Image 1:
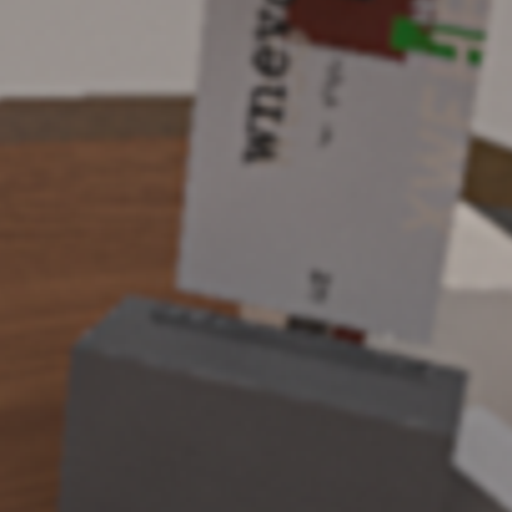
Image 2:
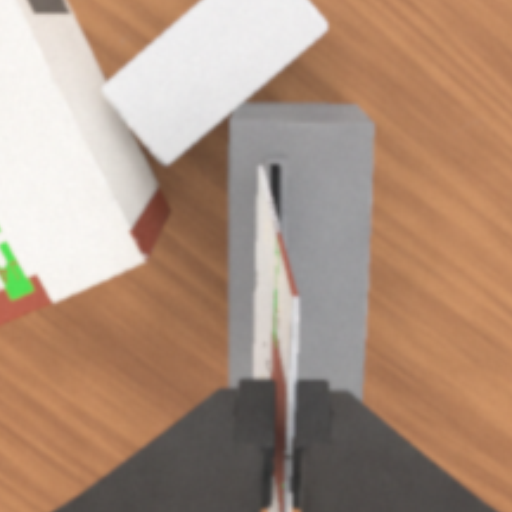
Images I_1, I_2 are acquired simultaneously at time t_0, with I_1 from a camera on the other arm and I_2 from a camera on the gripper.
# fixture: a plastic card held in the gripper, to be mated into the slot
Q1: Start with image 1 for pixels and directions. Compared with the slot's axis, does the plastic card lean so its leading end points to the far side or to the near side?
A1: far side

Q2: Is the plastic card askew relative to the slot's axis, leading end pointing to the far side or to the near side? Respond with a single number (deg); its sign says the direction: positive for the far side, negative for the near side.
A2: +4

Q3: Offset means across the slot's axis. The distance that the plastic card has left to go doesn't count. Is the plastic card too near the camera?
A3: No

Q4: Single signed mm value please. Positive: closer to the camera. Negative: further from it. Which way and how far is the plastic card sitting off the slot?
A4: -3.8

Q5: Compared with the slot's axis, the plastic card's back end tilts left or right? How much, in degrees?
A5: left, 1°

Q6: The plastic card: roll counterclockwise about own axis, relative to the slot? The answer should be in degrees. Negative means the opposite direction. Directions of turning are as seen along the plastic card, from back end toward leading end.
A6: -1

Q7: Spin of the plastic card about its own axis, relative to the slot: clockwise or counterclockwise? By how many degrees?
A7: clockwise, 1°
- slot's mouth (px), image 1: (291, 333)
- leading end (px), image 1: (301, 315)
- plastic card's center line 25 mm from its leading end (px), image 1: (318, 199)
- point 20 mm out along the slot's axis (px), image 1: (306, 238)
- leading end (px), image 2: (257, 277)
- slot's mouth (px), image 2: (274, 277)
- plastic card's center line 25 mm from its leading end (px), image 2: (263, 316)
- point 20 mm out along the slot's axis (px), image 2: (274, 306)
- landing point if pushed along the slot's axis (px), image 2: (257, 273)
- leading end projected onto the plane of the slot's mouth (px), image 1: (299, 328)
